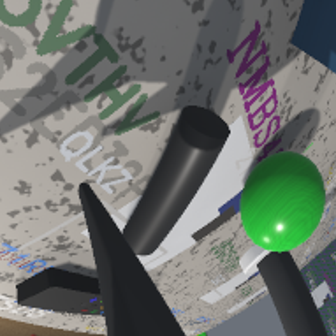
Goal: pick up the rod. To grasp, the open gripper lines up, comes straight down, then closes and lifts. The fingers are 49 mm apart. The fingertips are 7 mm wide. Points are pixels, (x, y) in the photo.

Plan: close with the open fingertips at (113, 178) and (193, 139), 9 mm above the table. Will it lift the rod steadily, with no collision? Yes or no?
No
